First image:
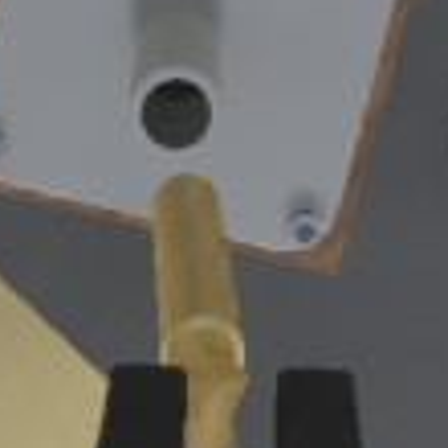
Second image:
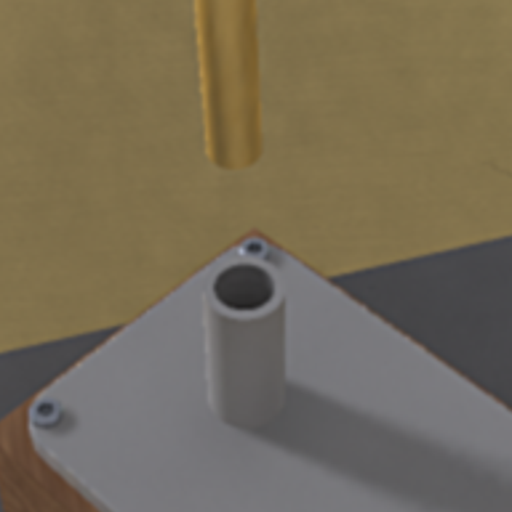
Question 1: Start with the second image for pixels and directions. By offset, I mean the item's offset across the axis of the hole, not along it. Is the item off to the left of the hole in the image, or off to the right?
It's off to the left.
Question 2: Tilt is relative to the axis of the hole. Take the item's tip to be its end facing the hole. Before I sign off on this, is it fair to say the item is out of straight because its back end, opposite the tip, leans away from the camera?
No
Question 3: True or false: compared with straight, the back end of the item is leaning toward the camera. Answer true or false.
true
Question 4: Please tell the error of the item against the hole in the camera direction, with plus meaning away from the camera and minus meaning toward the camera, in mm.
-1.0 mm
